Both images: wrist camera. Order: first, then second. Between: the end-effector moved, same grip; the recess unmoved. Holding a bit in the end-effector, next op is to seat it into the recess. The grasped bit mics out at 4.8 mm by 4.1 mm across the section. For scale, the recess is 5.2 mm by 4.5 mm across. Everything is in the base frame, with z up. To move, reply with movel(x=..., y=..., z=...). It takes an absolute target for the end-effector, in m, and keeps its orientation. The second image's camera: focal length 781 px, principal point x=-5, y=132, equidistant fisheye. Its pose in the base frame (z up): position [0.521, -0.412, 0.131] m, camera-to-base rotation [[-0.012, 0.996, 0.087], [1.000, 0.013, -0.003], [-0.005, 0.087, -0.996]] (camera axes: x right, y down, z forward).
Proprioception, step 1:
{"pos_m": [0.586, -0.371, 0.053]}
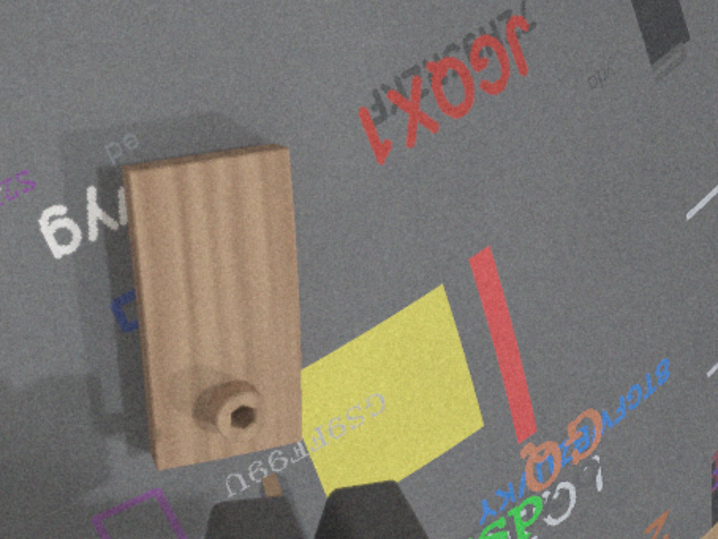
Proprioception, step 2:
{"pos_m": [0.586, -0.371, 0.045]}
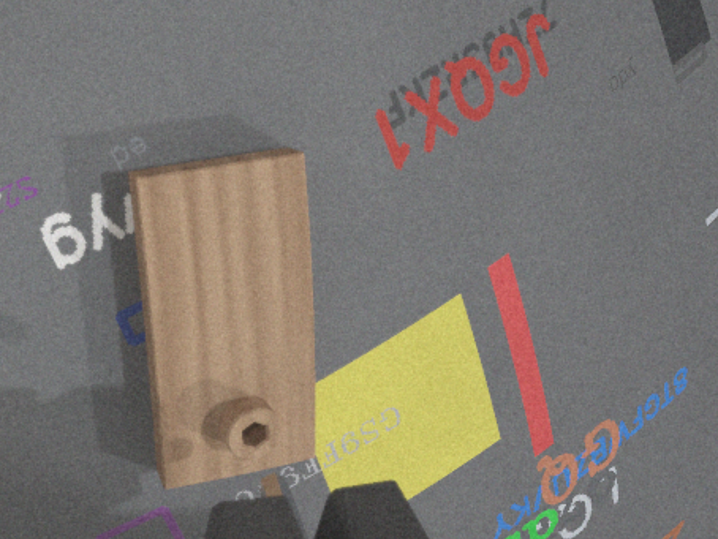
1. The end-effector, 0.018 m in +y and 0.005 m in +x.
movel(x=0.591, y=-0.353, z=0.045)
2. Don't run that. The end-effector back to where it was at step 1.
movel(x=0.586, y=-0.371, z=0.053)
